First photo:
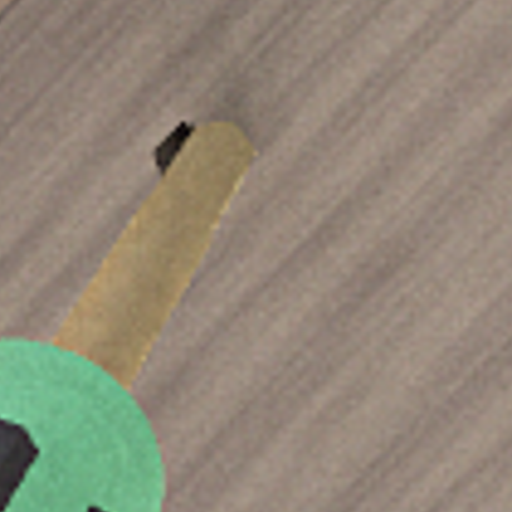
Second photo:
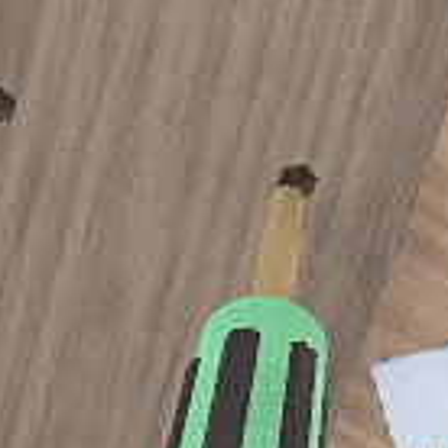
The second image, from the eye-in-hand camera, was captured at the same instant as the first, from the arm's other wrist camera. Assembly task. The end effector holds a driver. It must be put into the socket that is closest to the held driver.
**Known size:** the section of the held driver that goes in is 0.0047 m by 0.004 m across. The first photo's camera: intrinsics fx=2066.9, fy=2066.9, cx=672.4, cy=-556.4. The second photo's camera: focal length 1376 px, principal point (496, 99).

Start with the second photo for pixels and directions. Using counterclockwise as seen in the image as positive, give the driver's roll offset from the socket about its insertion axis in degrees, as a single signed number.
20
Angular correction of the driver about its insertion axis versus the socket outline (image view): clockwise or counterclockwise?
clockwise
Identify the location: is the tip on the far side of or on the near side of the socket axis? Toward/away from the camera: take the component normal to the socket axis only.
far side
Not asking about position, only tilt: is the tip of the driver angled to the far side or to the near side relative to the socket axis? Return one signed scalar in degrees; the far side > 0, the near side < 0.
1
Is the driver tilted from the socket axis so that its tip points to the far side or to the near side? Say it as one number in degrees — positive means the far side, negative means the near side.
1
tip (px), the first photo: (220, 151)
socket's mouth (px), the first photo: (193, 161)
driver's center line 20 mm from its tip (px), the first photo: (119, 317)
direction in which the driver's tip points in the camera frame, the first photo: [0.06, -0.11, 0.99]
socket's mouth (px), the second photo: (297, 181)
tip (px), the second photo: (287, 199)
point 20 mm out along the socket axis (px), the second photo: (287, 262)
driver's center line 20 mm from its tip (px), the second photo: (274, 279)
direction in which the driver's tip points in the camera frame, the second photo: [-0.06, -0.41, 0.91]
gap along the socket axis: 1.1 mm
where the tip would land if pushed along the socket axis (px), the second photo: (288, 195)
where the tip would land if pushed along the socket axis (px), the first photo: (225, 144)
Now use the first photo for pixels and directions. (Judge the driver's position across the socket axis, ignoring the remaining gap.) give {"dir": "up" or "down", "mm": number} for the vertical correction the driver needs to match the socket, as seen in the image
{"dir": "down", "mm": 1.2}
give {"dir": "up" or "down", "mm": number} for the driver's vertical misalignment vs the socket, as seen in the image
{"dir": "up", "mm": 1.2}
